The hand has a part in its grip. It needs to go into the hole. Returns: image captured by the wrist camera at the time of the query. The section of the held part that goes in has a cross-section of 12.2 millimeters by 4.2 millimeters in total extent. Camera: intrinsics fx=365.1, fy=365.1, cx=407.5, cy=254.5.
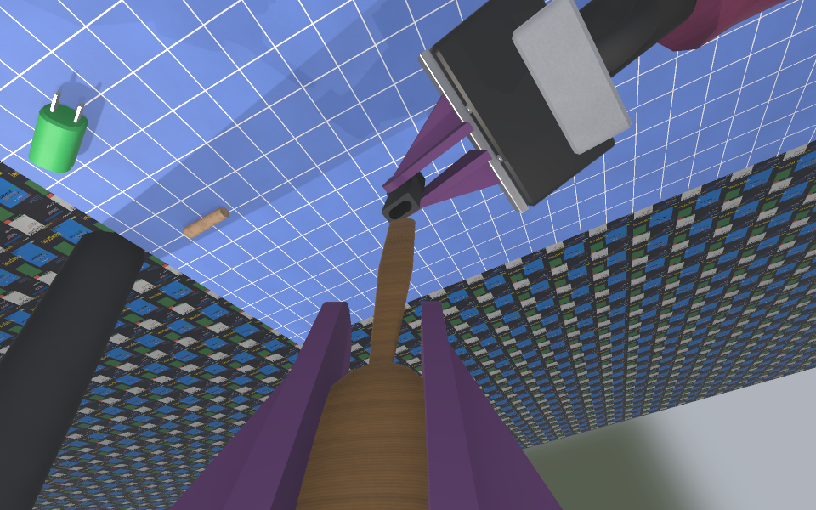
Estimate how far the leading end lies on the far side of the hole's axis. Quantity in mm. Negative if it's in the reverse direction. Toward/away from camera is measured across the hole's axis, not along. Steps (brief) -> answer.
Leading end at (402, 221), hole at (400, 210)
Gap along the axis ≈ 25.0 mm
Pushed straight in, it lands at (406, 205)
Its miss has a component of 6.4 px toward the camera
Scale that way ≈ 1.78 px/mm
Offset = 6.4 / 1.78 = 3.6 mm
So: -3.6
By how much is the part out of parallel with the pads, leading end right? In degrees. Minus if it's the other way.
1
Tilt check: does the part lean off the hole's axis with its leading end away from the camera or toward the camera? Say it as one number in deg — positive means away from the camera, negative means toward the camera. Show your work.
If it were straight, the part would be seen about 20° from end-on
It's seen about 19° from end-on
Its back end leans 20 - 19 = 1° toward the camera, so its leading end points away from the camera
So: 1
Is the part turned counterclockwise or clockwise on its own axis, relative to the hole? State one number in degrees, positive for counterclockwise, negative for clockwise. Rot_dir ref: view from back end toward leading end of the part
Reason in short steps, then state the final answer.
Across its leading end, its midline runs from (395, 222) to (410, 220)
Matched to the hole, that would run from (396, 225) to (409, 216)
So it's rolled about 29° clockwise
So: -29
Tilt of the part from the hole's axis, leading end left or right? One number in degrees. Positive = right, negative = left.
-1
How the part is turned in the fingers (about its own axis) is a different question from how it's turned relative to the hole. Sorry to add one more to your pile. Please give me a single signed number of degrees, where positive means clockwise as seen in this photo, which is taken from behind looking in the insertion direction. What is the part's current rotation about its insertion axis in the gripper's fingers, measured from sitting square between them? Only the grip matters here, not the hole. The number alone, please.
-7
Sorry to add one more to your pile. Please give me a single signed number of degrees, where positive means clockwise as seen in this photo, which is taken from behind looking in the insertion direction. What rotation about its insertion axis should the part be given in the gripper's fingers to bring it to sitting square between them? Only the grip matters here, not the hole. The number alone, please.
7
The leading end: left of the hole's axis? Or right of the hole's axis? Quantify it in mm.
2.6 mm right
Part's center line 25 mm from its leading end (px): (399, 240)
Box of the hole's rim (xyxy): [388, 200, 412, 219]
